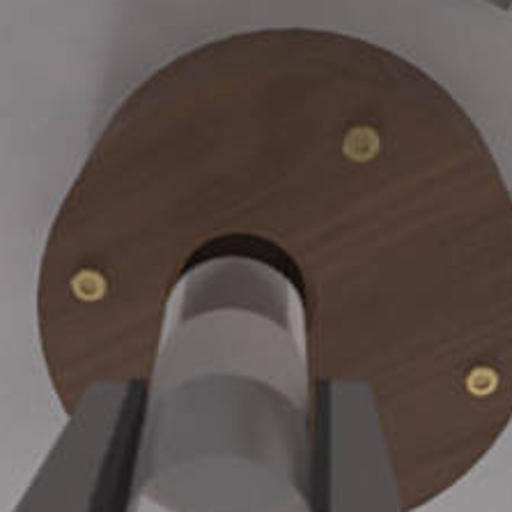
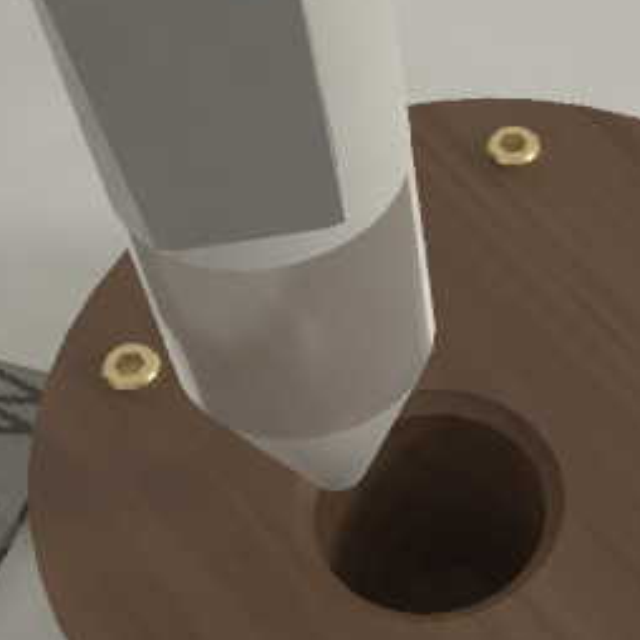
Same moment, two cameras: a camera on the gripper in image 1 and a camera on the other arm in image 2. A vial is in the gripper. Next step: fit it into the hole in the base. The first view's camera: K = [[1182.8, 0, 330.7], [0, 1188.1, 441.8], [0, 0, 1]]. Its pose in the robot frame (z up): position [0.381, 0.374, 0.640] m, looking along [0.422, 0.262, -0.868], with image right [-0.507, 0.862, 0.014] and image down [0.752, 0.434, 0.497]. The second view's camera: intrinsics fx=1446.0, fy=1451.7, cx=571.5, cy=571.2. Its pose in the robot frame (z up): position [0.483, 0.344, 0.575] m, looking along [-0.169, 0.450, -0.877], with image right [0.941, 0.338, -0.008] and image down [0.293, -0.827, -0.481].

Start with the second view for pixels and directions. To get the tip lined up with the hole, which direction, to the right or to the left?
right
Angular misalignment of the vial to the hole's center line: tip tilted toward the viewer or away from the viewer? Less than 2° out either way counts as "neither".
neither
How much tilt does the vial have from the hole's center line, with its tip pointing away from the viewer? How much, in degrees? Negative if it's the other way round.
-2
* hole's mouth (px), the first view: [241, 299]
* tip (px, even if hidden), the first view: [238, 275]
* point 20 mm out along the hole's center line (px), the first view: [233, 355]
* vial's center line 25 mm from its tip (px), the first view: [232, 349]
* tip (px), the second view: [337, 466]
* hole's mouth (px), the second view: [428, 500]
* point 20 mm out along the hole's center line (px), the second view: [403, 358]
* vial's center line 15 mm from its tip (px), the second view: [307, 348]
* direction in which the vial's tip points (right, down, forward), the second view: [0.01, 0.51, 0.86]
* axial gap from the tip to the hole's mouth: 7.0 mm
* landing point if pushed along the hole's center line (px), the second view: [350, 511]
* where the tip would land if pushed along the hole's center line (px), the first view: [240, 257]
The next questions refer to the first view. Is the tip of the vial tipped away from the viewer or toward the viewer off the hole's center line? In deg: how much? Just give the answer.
0°
